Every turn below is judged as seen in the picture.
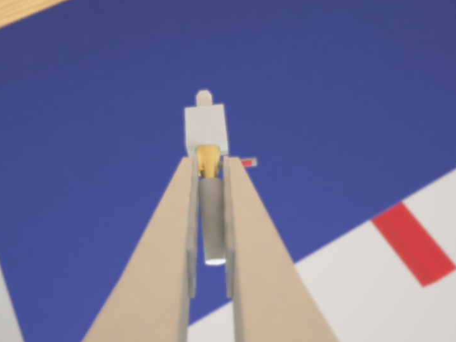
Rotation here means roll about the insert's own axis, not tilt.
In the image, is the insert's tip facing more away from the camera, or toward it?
Away
